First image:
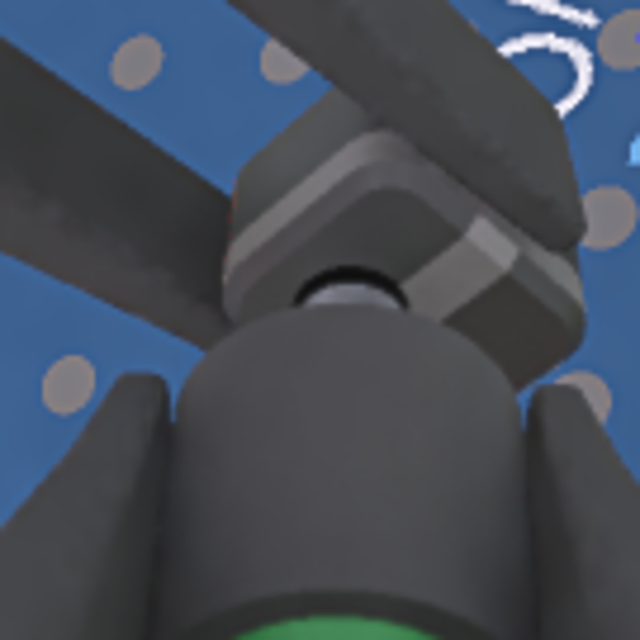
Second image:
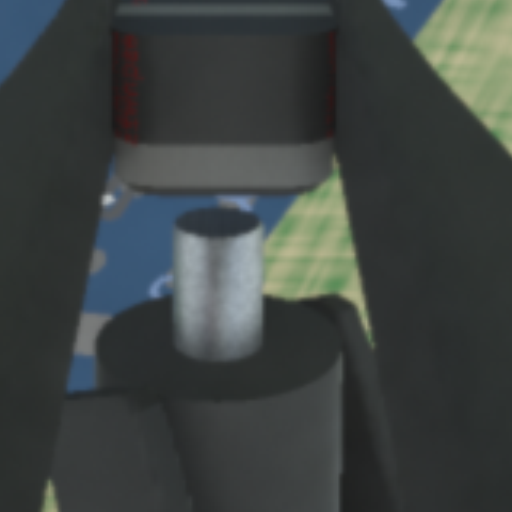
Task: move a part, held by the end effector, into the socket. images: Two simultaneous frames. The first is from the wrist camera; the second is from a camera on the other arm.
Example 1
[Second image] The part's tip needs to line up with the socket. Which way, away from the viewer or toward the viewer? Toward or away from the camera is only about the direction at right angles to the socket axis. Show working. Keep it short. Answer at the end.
The second image: leading end at (218, 221), socket at (201, 170)
The first image: leading end at (351, 329), socket at (351, 313)
Let g be the gap along the axis, d the offset away from the second image's camera, and s the offset to the right in the second image
s ≈ 1.7 mm
In the second image it looks 5.2 mm out along the axis: 0.95 g - 0.32 d = 5.2
In the first image it looks 1.3 mm out along the axis: 0.62 g + 0.55 d - 0.56 s = 1.3
Solving: g = 5.0 mm, d = -1.5 mm
So: away
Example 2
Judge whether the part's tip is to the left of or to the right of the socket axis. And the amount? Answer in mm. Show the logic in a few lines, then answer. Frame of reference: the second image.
Leading end at (218, 221), socket at (201, 170)
Gap along the axis ≈ 5.0 mm
Pushed straight in, it lands at (218, 175)
Its miss has a component of 16.4 px to the right
Scale that way ≈ 9.71 px/mm
Offset = 16.4 / 9.71 = 1.7 mm
So: 1.7 mm right
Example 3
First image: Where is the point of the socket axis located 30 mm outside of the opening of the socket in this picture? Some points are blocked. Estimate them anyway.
(343, 581)
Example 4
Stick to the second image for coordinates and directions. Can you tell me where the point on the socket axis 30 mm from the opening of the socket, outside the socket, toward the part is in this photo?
(202, 436)
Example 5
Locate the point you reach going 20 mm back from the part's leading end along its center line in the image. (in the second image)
(218, 400)
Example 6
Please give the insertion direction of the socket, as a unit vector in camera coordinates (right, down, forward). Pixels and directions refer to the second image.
[0.00, -0.98, -0.19]
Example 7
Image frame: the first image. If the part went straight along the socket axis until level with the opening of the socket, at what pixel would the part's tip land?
(352, 290)
